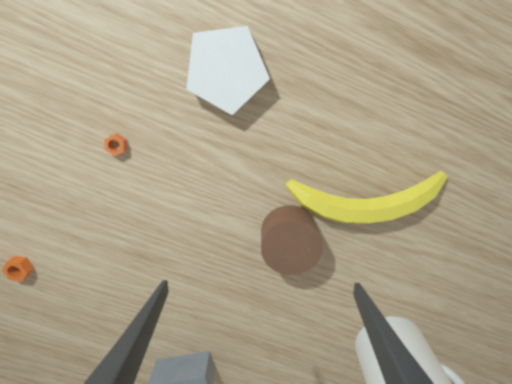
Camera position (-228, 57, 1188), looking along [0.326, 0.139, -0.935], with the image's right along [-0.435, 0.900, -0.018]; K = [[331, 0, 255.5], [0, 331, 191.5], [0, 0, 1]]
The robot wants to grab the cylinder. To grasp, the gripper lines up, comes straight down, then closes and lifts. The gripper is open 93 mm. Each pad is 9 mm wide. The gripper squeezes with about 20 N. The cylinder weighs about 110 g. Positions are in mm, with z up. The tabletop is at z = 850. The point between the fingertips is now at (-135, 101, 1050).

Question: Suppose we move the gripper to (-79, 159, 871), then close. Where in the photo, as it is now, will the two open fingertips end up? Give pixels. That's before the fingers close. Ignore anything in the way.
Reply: (243, 242) and (329, 243)

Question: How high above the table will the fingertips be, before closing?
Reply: 21 mm

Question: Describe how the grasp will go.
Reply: It's held firmly, and lifts cleanly.

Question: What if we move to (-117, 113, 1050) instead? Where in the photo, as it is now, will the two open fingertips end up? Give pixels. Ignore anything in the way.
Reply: (176, 319) and (353, 322)

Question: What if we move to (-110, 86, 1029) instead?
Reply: (137, 285) and (298, 287)

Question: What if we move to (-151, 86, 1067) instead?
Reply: (136, 269) and (351, 272)

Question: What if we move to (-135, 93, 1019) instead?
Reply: (169, 248) and (328, 250)
